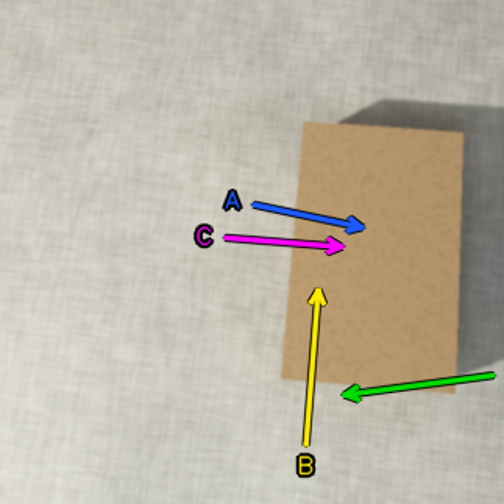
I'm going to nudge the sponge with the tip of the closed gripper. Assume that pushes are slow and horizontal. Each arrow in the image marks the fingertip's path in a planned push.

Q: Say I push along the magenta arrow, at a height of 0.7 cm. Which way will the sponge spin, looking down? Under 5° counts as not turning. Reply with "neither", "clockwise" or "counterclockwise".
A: neither

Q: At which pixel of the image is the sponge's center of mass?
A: (373, 253)

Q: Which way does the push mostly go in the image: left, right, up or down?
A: right

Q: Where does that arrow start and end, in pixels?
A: From (225, 237) to (341, 246)
